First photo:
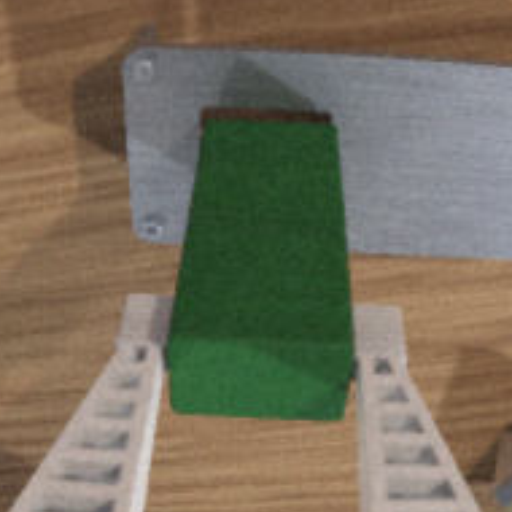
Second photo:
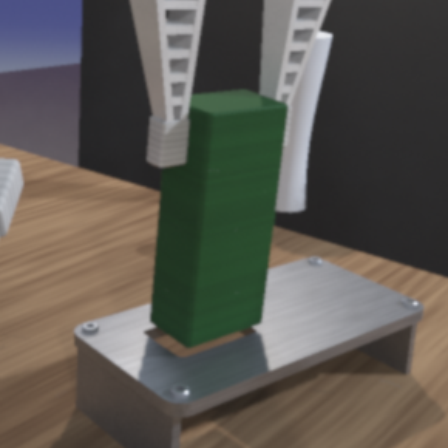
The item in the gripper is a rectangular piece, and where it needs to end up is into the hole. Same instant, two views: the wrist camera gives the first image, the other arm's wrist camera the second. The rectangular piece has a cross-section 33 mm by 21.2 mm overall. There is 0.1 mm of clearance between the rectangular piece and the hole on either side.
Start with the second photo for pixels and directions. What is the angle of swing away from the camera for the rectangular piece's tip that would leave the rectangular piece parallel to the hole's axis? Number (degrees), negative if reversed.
-2

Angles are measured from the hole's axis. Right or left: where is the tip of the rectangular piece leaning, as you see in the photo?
left

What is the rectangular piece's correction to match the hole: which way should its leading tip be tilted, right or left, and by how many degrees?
Right, 2 degrees

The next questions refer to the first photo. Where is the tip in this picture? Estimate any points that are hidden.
[269, 156]

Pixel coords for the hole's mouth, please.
[264, 146]

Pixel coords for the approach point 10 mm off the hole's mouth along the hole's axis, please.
[263, 166]

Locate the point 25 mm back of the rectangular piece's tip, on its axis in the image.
[267, 215]

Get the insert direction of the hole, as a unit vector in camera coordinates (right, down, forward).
[0.07, -0.61, 0.79]

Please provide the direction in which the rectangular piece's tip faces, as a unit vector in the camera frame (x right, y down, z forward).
[0.08, -0.65, 0.76]

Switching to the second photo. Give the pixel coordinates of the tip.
[206, 322]

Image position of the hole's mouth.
[200, 331]

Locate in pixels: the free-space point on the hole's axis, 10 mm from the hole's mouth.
[202, 303]

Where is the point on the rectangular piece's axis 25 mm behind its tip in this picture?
[213, 253]

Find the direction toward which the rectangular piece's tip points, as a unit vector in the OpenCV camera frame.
[-0.09, 0.96, 0.28]

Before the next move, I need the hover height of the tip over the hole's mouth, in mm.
3.1

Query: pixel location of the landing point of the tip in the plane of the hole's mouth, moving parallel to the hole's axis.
[205, 331]

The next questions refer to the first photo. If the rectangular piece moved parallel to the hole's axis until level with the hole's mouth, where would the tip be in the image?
[269, 150]
